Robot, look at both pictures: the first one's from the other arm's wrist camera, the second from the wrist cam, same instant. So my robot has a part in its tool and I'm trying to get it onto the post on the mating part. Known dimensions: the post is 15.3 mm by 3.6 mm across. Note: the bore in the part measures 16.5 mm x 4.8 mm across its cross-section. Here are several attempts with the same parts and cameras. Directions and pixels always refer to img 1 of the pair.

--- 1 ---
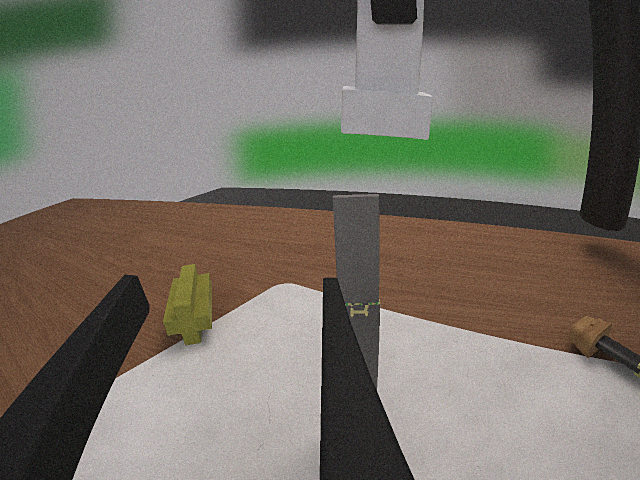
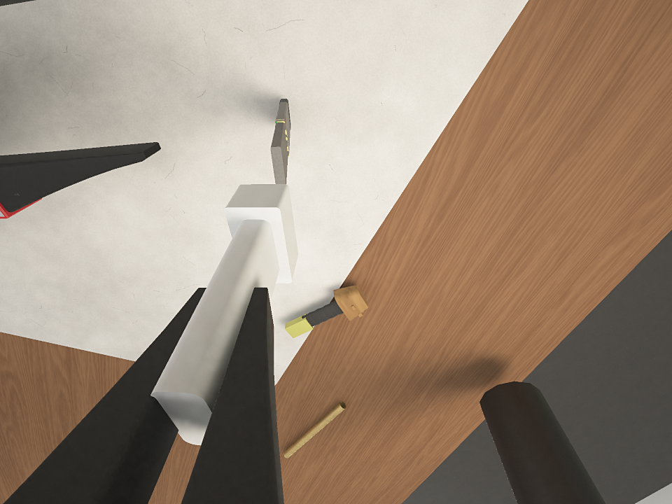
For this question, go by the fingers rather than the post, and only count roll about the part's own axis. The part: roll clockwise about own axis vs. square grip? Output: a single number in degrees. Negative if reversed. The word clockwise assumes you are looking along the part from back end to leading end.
-1.2
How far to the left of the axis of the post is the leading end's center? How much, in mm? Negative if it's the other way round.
-9.6
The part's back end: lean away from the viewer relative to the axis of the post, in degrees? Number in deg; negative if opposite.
-9.6
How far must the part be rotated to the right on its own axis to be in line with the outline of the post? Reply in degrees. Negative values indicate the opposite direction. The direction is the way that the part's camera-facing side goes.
0.0
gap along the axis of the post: 21.1 mm

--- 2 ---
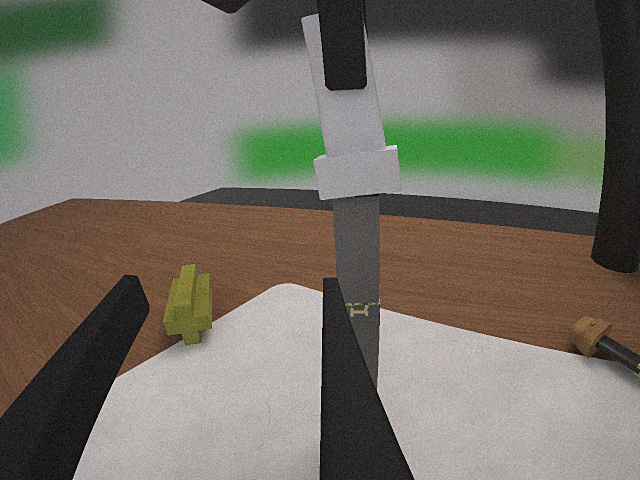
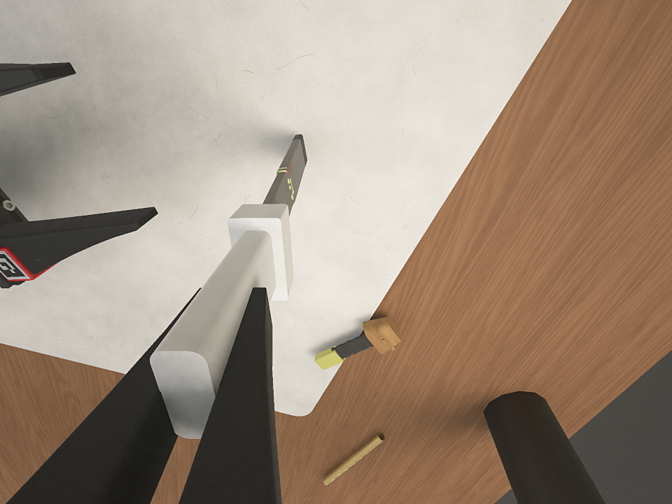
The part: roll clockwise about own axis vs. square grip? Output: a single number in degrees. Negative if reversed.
0.0
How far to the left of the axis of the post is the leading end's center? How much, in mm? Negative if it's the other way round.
-2.3
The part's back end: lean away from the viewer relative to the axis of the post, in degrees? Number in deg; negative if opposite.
0.0
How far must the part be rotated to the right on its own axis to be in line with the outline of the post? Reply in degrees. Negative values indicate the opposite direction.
7.2
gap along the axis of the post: 1.7 mm

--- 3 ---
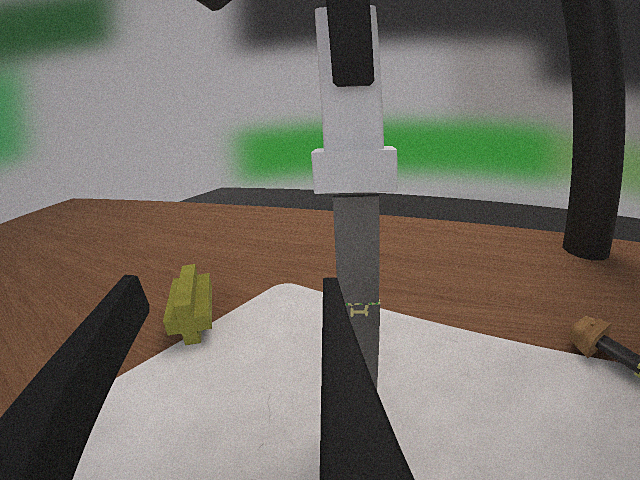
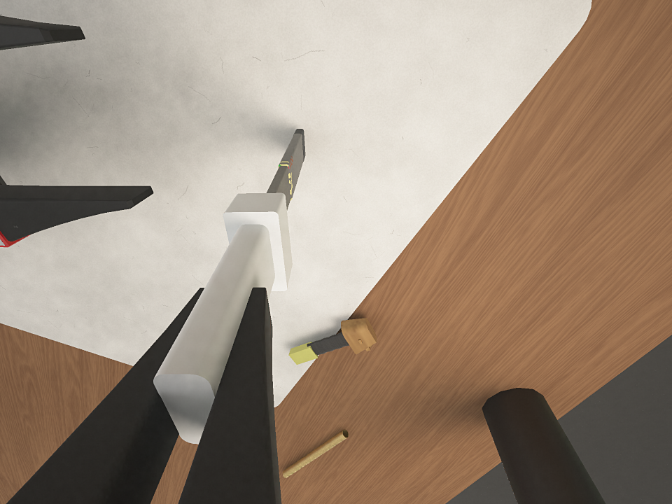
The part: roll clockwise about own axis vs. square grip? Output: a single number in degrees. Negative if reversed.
0.0
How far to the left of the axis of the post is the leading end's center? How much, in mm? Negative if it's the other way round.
-0.1
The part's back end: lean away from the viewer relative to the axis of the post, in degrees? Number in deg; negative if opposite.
-0.4
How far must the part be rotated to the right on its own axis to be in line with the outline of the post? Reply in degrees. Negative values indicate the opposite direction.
0.0
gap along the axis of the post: 2.6 mm

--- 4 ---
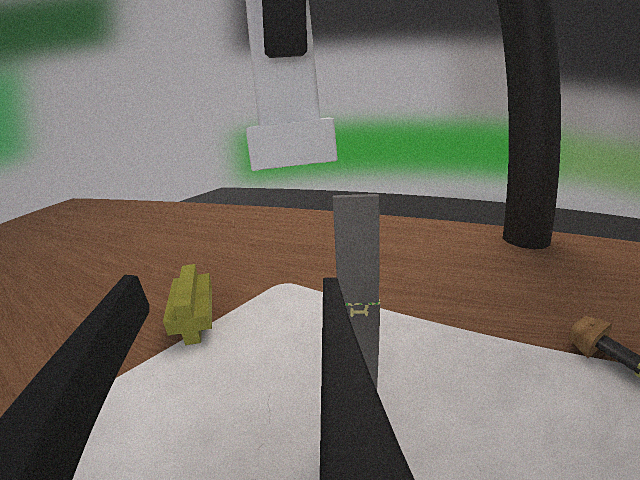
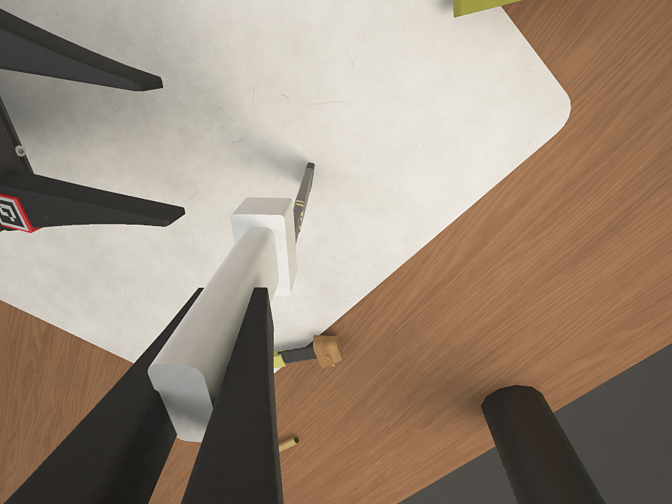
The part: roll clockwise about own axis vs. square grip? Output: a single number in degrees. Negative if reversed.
0.8
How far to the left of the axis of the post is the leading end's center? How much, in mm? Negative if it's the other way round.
19.3
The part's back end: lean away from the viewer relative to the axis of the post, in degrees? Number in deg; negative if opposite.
-2.2
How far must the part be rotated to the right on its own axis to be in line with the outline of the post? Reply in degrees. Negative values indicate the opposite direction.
-10.3
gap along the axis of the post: 12.5 mm

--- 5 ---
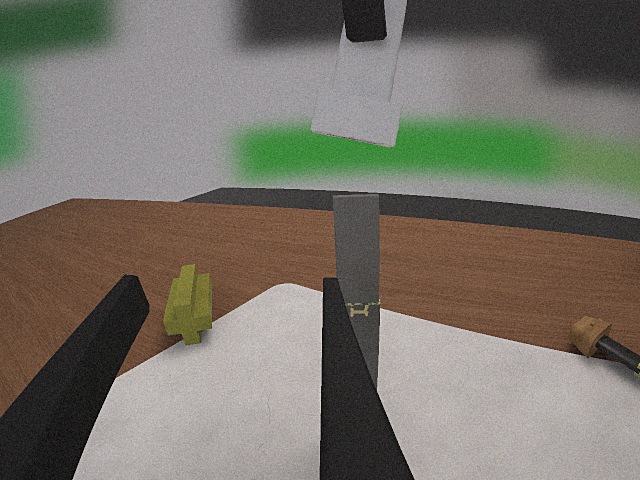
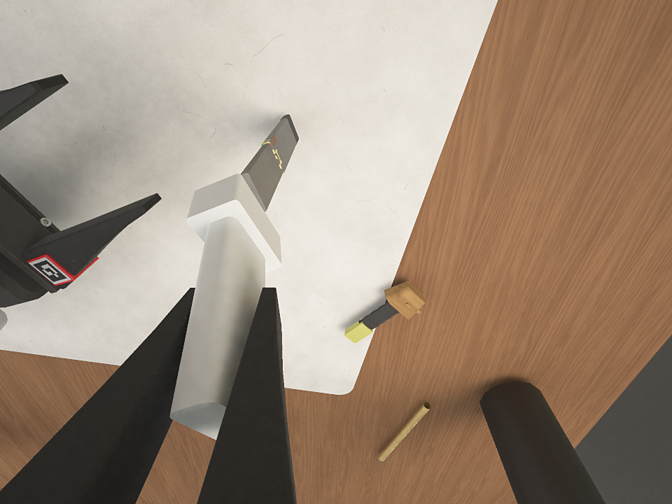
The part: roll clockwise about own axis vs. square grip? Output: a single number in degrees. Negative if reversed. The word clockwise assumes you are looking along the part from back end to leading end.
-17.5
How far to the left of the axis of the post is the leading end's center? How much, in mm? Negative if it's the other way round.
0.3
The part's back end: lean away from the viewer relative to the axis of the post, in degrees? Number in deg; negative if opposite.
5.8
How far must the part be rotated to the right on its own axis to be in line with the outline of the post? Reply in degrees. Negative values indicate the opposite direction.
-0.3
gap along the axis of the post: 18.7 mm

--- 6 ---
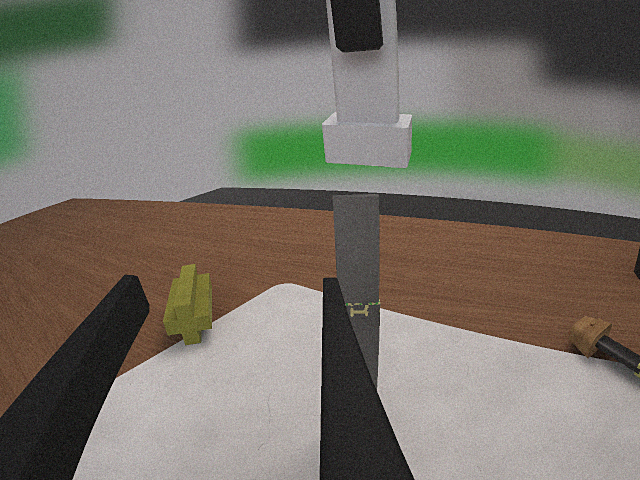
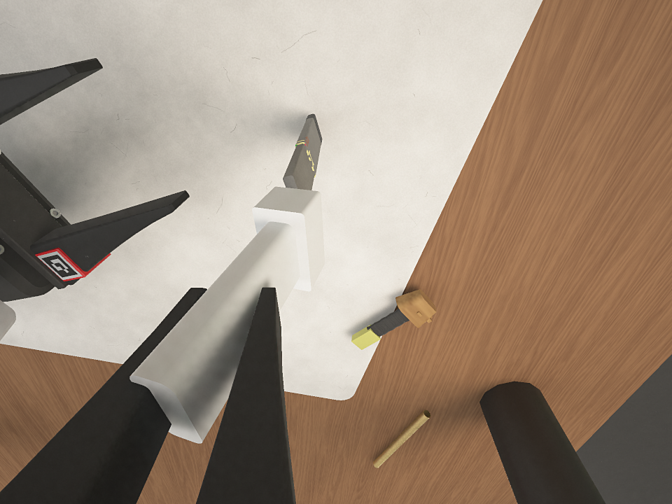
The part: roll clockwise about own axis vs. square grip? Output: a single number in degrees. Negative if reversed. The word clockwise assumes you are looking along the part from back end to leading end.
-0.6
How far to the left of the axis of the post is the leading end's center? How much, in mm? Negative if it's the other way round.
-5.0
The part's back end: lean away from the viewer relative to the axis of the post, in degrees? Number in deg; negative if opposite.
-16.9
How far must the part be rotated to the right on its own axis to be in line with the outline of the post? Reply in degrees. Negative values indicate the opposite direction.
14.9
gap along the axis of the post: 12.7 mm
